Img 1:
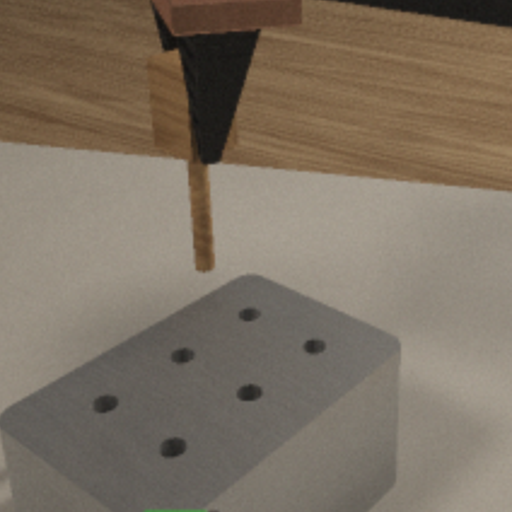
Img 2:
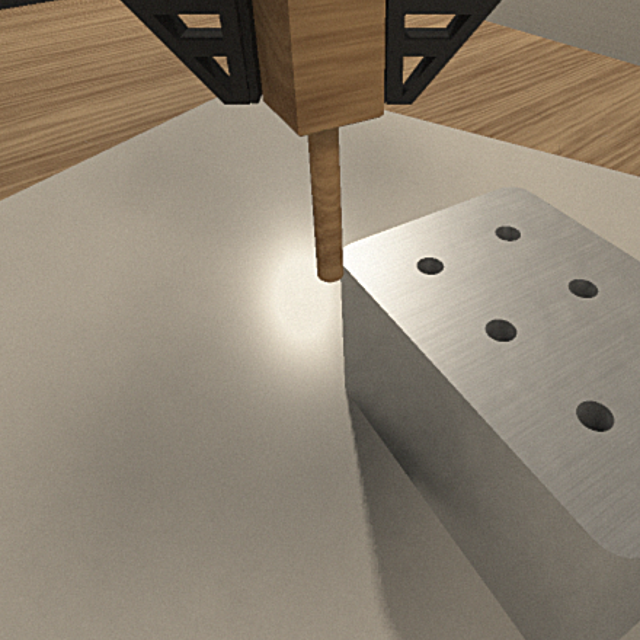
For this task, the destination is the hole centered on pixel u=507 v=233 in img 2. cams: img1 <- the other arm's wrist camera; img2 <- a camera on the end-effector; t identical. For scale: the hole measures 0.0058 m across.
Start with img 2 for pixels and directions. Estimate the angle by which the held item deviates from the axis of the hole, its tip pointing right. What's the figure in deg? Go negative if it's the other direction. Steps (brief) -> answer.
Tip at (330, 273)
50 mm back along its center line: (317, 16)
If it were straight, that would be at (317, 16)
The difference has a component of 0.0 px left
At about 6.62 px/mm, that's 0.0 / 6.62 = 0.0 mm
Its tail end leans asin(0.0 / 50) = 0° that way
Answer: 0
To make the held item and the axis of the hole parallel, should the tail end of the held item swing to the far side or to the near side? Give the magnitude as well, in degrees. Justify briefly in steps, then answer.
If it were straight, the held item would be seen about 50° from end-on
It's seen about 50° from end-on
Its tail end leans 50 - 50 = 0°
Answer: 0 degrees
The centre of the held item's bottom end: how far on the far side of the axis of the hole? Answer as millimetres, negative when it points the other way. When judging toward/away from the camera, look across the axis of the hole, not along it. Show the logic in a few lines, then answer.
Img 2: tip at (330, 273), hole at (507, 233)
Img 1: tip at (205, 267), hole at (314, 346)
Let g be the gap along the axis, d the offset away from img 2's camera, and s the offset to the right in img 2
s ≈ -36.8 mm
In img 2 it looks -13.6 mm out along the axis: 0.82 g + 0.57 d + 0.1 s = -13.6
In img 1 it looks -29.1 mm across the axis (right is positive): 0.99 d + 0.17 s = -29.1
Solving: g = 3.9 mm, d = -23.1 mm
Answer: -23.1
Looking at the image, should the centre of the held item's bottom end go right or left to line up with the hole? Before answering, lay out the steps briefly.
Tip at (330, 273), hole at (507, 233)
Gap along the axis ≈ 3.8 mm
Pushed straight in, it lands at (331, 288)
Its miss has a component of 171.9 px left
Scale that way ≈ 4.68 px/mm
Offset = 171.9 / 4.68 = 36.7 mm
Answer: right
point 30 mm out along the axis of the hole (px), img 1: (312, 237)
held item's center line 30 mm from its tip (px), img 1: (197, 165)
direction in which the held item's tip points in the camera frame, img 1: [-0.02, 0.91, 0.40]
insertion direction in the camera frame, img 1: [-0.02, 0.91, 0.40]
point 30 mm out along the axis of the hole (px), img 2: (528, 111)
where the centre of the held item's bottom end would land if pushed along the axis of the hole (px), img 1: (206, 279)
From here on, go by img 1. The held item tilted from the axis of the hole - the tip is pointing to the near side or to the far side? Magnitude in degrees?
0 degrees
